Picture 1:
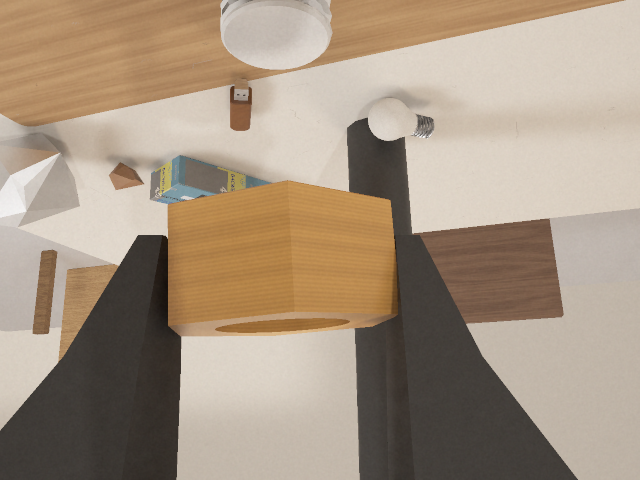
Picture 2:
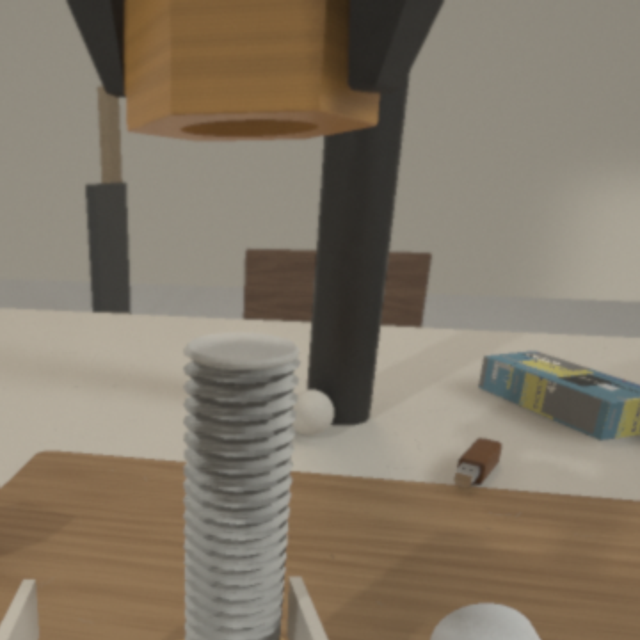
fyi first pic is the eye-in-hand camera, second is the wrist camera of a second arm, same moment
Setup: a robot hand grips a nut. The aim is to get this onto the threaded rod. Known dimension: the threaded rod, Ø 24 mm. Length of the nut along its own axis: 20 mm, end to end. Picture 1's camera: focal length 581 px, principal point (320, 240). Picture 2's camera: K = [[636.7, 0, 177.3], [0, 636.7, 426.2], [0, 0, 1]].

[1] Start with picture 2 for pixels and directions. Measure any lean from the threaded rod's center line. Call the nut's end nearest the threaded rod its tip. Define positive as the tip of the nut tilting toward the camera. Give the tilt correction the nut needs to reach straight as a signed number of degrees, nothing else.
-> -3.7

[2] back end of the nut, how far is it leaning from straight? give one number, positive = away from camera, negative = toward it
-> +3.7°

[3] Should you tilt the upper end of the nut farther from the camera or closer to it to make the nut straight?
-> closer
